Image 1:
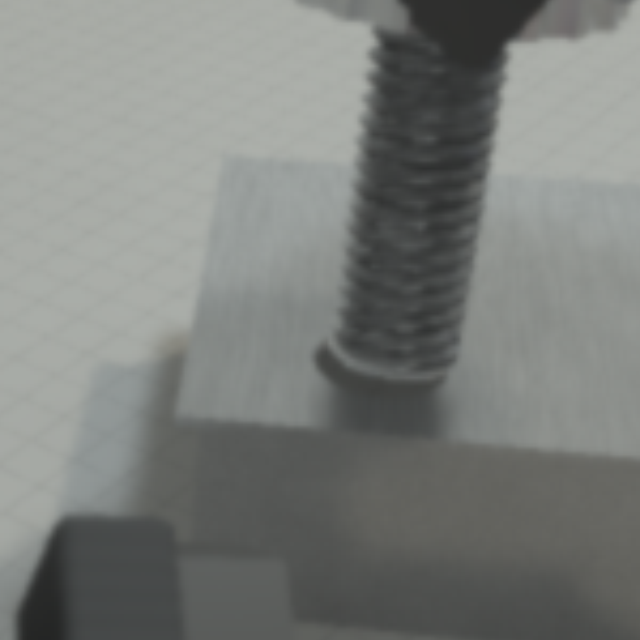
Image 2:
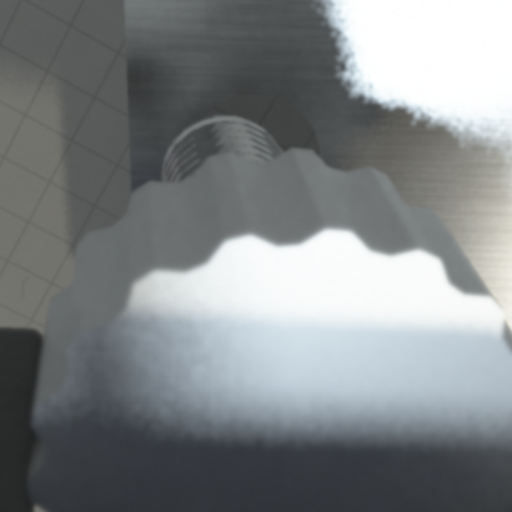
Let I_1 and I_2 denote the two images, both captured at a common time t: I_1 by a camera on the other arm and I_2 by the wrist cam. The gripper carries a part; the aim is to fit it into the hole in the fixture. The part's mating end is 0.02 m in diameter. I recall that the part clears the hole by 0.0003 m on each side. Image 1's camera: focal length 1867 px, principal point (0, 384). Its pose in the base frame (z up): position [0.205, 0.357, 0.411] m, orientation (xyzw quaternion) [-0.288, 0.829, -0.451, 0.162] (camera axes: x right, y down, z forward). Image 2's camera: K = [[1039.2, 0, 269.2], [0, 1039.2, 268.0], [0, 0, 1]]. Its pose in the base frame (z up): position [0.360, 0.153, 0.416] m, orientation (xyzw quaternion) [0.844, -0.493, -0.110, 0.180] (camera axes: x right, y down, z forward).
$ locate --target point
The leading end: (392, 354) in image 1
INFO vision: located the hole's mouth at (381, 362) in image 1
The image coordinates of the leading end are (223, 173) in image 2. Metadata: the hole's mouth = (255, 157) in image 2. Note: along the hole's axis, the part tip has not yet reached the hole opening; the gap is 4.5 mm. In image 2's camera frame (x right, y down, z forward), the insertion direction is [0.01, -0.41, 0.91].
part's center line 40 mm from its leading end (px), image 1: (432, 99)
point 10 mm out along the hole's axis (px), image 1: (387, 306)
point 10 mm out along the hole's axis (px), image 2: (254, 178)
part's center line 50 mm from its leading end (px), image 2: (260, 333)
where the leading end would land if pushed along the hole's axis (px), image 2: (224, 164)
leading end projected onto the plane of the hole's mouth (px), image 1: (389, 379)

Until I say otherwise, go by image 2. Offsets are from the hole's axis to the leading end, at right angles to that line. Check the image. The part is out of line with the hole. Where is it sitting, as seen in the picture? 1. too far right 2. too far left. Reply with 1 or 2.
2

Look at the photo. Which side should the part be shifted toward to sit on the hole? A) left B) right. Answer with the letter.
B

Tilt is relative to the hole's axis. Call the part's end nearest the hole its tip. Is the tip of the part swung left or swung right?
It's swung left.

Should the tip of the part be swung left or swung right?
It should be swung right.

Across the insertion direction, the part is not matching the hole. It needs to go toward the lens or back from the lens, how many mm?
Toward the lens, 1.7 mm.

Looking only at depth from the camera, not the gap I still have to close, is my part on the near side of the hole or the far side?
It's on the far side.

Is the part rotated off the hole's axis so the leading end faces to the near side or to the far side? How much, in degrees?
near side, 1.4°

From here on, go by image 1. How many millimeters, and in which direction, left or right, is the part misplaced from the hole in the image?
1.5 mm, right

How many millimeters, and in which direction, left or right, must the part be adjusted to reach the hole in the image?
1.5 mm, left

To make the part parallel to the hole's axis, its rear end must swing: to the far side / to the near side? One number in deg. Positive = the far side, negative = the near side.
-7.7

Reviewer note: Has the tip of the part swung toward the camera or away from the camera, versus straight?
The tip has swung 7.7° toward the camera.
